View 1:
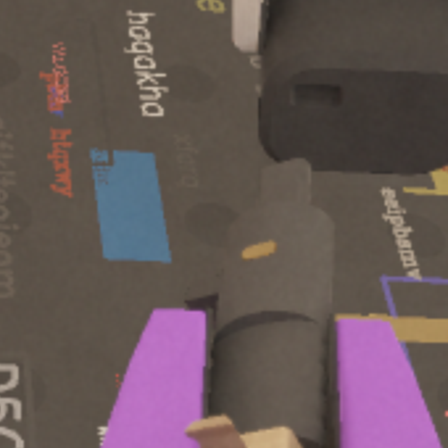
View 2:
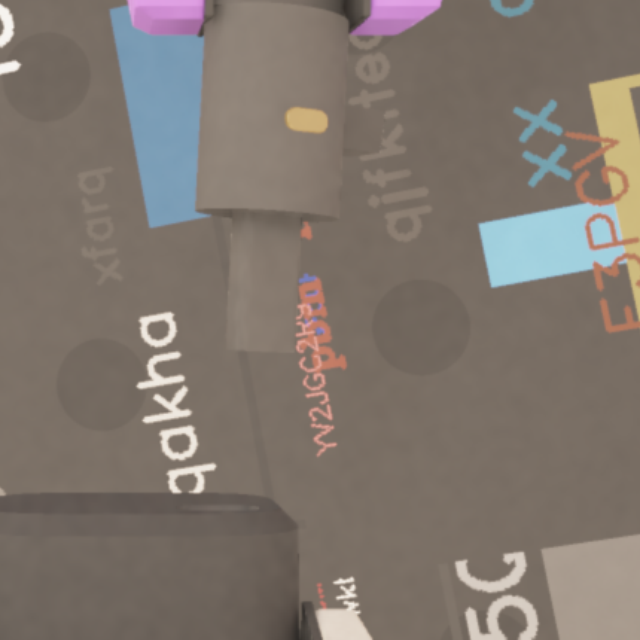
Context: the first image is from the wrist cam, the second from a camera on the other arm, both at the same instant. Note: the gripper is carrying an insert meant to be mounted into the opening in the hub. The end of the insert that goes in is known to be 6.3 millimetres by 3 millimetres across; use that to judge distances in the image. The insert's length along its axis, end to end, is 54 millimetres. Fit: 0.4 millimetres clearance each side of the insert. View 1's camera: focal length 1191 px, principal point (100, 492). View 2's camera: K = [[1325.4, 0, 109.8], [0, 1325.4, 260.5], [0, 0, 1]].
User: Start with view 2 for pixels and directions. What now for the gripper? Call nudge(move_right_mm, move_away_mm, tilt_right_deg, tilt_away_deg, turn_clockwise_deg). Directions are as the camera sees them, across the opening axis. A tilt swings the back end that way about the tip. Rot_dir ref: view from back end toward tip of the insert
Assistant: nudge(-3.8, -1.3, -3, 1, 26)
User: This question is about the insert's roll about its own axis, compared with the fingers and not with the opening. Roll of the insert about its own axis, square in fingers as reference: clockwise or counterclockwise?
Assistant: Counterclockwise
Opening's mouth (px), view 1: (316, 96)
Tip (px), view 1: (285, 170)
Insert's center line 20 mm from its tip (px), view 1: (275, 285)
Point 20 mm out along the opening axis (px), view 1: (317, 204)
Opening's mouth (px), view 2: (217, 507)
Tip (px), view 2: (260, 351)
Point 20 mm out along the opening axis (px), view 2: (216, 274)
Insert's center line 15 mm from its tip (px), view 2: (269, 179)
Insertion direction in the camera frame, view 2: [0.00, 1.00, -0.07]
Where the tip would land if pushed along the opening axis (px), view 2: (261, 506)
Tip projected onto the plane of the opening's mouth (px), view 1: (286, 100)
